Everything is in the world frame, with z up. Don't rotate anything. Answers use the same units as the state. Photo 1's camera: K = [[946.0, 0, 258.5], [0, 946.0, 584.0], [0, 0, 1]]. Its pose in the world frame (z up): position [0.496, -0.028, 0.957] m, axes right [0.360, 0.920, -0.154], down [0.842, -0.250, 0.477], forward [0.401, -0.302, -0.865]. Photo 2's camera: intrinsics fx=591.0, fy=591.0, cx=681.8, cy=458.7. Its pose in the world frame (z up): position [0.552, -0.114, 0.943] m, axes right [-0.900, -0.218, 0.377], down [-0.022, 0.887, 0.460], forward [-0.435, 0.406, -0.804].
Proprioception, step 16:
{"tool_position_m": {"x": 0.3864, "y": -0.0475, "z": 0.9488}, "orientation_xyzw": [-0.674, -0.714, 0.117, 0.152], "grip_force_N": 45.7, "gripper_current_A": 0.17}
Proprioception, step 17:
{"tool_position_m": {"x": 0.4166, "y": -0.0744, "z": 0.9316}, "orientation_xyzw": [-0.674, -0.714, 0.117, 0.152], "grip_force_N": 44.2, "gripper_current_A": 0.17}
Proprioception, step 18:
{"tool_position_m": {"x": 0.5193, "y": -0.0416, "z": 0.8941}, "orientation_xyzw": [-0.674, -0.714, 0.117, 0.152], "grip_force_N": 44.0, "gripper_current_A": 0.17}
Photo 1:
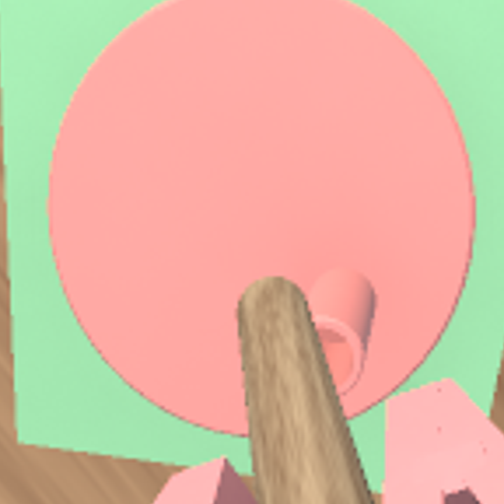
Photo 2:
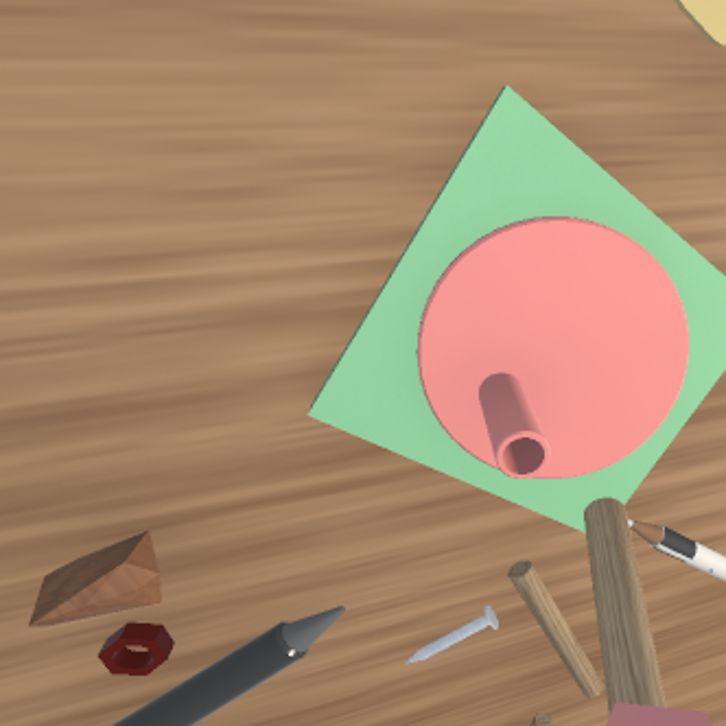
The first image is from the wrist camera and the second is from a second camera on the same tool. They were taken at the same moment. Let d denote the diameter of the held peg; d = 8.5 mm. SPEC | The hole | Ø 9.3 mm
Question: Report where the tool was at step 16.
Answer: {"x": 0.3864, "y": -0.0475, "z": 0.9488}

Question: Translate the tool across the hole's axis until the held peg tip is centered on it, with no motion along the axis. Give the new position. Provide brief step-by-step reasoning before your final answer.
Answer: Now at {"x": 0.5193, "y": -0.0416, "z": 0.8941}
Move by {"x": 0.0125, "y": -0.0006, "z": 0.0000}
x: 0.5193 + 0.0125 = 0.5318
y: -0.0416 - 0.0006 = -0.0422
z: 0.8941 + 0.0000 = 0.8941
So: {"x": 0.5318, "y": -0.0422, "z": 0.8941}

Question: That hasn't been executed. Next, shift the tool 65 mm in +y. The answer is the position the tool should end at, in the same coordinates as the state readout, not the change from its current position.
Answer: {"x": 0.5193, "y": 0.0234, "z": 0.8941}
